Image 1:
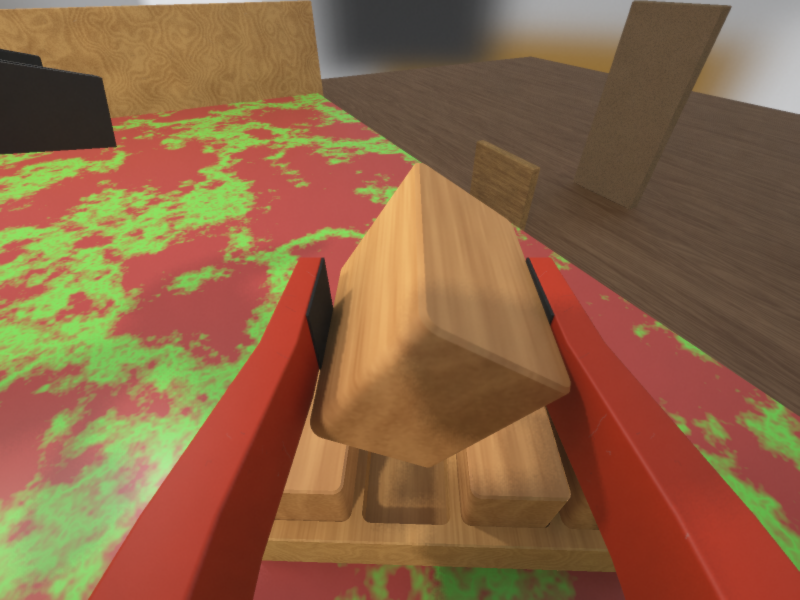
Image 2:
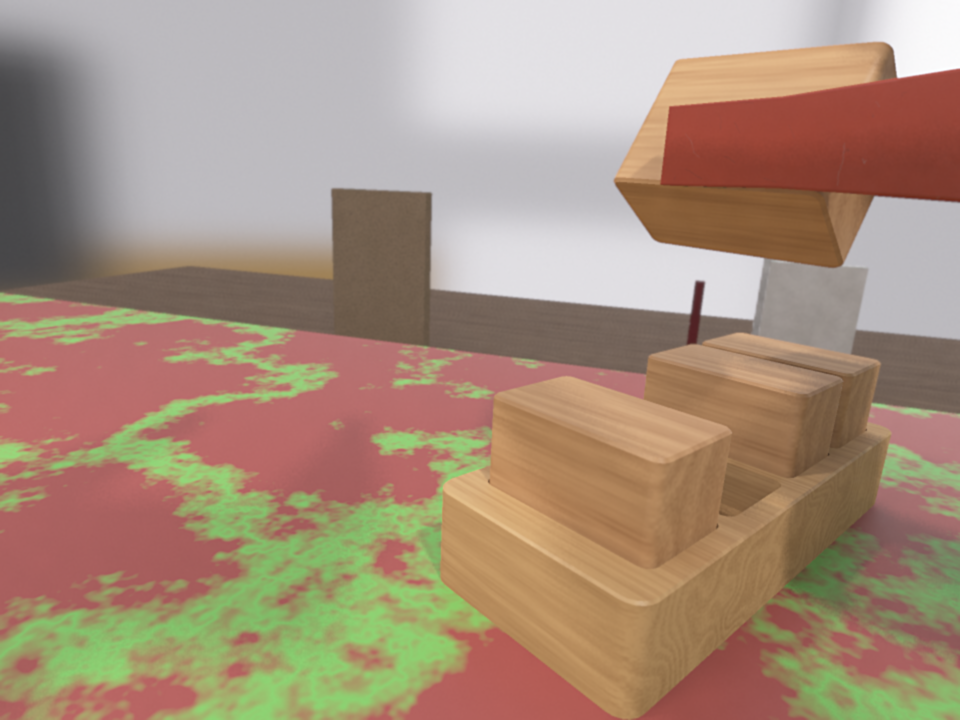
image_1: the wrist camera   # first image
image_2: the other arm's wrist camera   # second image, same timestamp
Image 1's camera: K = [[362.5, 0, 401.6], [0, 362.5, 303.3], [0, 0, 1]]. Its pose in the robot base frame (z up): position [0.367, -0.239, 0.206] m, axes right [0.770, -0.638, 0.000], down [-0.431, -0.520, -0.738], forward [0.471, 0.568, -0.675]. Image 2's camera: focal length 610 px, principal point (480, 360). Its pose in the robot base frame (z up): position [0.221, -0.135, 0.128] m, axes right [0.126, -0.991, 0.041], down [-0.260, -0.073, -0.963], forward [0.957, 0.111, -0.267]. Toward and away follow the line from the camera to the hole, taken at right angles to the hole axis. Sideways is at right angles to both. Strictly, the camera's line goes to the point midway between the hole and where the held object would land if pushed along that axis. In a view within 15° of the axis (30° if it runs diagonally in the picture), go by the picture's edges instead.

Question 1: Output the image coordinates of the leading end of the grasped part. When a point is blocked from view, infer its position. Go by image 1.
(381, 354)
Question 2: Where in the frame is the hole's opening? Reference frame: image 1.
(407, 451)
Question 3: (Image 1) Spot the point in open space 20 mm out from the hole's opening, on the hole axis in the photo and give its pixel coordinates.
(407, 429)
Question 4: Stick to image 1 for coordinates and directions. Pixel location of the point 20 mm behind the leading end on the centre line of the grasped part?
(420, 316)
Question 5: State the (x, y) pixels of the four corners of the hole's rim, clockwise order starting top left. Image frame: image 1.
(373, 394), (442, 396), (451, 525), (361, 522)
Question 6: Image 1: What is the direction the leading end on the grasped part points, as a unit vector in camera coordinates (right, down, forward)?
[-0.55, 0.59, 0.59]
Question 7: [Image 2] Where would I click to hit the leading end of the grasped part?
(720, 223)
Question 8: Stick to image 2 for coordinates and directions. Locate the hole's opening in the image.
(671, 465)
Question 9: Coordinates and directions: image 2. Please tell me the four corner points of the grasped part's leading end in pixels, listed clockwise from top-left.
(612, 181), (817, 195), (840, 269), (654, 242)
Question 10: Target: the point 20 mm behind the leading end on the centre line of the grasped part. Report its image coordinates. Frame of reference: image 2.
(749, 164)
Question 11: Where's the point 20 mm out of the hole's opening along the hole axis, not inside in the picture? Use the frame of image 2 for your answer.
(679, 410)
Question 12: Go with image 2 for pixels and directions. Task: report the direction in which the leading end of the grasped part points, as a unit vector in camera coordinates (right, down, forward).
[-0.46, 0.88, -0.12]
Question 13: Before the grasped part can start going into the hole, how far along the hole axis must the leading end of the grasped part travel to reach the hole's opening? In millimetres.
81.5 mm
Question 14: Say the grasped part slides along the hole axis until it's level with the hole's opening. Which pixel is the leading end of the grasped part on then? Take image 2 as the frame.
(683, 482)
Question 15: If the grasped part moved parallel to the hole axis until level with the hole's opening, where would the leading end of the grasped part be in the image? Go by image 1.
(388, 470)
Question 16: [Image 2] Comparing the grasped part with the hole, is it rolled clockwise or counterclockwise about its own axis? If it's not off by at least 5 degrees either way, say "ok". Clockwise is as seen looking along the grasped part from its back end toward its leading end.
ok
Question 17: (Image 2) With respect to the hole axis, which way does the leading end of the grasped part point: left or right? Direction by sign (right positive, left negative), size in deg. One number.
-16
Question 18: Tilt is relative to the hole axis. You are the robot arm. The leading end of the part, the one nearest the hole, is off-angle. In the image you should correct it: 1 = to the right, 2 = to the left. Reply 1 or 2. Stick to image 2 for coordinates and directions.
1
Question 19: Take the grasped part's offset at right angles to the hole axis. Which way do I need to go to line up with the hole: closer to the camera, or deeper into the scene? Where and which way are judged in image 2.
Deeper into the scene.
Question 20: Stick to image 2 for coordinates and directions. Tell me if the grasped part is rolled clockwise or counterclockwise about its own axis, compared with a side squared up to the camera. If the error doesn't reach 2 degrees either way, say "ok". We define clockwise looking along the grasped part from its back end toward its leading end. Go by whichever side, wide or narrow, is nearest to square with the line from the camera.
Clockwise
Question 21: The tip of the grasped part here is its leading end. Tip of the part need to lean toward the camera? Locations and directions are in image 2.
No
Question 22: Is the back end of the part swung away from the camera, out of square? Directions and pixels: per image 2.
Yes
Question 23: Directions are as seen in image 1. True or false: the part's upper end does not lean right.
false
